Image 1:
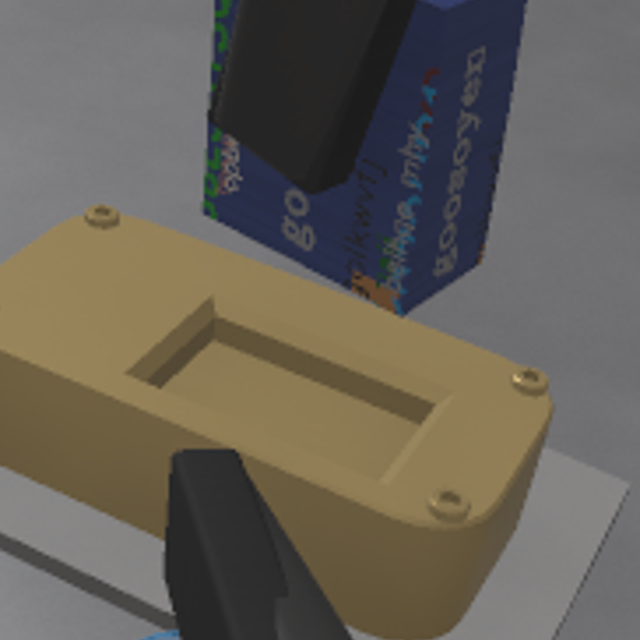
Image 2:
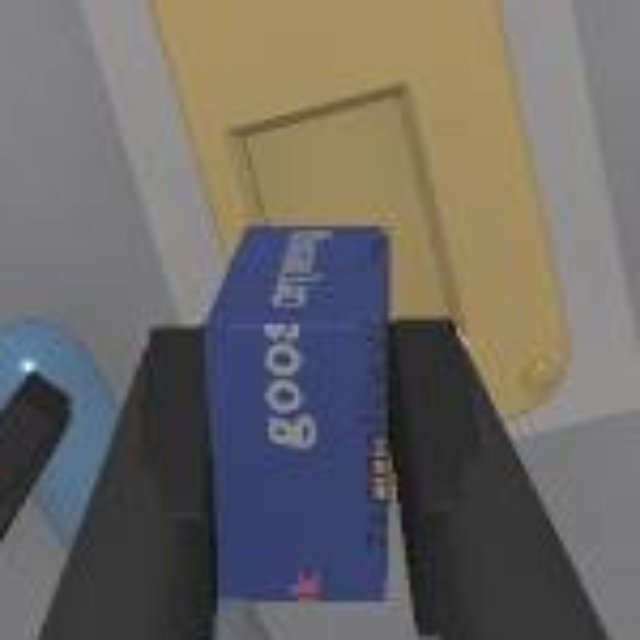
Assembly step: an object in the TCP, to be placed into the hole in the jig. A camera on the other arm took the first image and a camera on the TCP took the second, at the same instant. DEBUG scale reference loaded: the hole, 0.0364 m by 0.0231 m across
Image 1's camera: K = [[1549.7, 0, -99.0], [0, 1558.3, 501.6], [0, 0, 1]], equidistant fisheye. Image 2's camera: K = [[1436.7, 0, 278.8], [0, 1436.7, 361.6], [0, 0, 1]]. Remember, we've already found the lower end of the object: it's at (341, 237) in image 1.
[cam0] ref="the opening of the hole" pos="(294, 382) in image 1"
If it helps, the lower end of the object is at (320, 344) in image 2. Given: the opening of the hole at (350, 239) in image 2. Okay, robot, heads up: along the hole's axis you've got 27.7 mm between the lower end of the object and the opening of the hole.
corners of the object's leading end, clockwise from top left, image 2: (245, 227), (389, 225), (391, 455), (255, 454)
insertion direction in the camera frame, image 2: [0.01, -0.35, 0.94]
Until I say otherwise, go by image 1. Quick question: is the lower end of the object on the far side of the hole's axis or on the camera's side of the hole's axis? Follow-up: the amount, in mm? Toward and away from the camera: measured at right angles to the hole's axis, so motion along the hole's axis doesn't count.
7.4 mm to the camera's side
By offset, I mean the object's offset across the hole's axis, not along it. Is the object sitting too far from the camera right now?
No
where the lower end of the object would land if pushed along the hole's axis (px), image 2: (317, 280)
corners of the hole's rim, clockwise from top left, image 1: (143, 372), (217, 304), (439, 393), (380, 472)
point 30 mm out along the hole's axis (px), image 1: (329, 192)
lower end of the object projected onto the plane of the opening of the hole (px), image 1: (306, 415)
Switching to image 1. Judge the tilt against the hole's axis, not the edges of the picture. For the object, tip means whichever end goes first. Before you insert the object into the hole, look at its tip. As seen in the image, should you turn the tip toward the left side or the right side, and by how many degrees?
The left side, 3 degrees
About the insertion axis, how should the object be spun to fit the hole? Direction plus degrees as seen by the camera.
CCW 13°
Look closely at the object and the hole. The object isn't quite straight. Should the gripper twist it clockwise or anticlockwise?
anticlockwise
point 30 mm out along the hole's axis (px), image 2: (358, 303)
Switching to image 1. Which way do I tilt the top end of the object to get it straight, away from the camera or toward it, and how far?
Away from the camera, 3 degrees
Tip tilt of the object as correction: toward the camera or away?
As correction, the tip should be tilted 3° toward the camera.
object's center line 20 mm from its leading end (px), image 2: (309, 400)
